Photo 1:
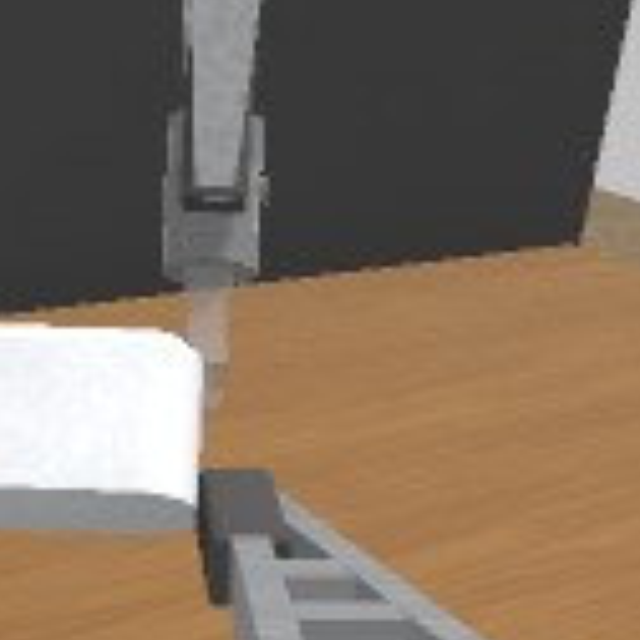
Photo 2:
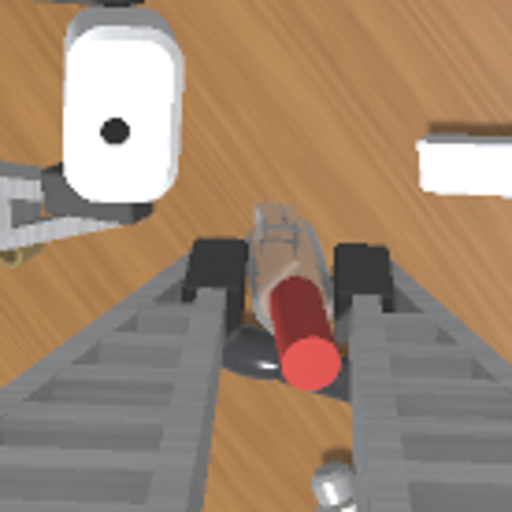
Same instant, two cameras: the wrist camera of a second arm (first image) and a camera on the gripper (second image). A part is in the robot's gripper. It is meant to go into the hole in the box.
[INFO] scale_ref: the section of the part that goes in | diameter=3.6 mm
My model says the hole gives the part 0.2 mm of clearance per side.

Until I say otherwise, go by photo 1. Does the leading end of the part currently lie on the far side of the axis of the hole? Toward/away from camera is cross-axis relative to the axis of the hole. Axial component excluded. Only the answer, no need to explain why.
Yes
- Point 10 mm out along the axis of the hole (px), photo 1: [93, 249]
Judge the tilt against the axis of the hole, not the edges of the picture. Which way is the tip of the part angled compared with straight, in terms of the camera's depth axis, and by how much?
Away from the camera, 4.0°
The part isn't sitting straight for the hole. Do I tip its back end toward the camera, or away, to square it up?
Away
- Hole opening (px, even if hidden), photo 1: [87, 346]
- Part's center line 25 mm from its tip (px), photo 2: [288, 276]
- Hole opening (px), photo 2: [115, 131]
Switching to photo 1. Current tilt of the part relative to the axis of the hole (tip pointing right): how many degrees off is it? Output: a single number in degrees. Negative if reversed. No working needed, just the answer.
-0.1
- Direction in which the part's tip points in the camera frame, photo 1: [-0.05, 0.97, -0.24]
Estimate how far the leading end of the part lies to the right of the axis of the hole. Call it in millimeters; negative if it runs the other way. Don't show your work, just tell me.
11.8
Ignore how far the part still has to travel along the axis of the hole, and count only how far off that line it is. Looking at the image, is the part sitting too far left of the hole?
No
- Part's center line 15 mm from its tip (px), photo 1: [208, 276]
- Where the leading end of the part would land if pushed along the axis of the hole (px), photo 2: [270, 207]
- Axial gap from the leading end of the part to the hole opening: 1.2 mm
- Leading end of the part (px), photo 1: [202, 410]
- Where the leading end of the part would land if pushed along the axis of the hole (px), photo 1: [201, 421]
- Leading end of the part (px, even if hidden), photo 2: [271, 210]
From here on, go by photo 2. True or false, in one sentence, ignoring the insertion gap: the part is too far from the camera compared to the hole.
True, it is too far from the camera.
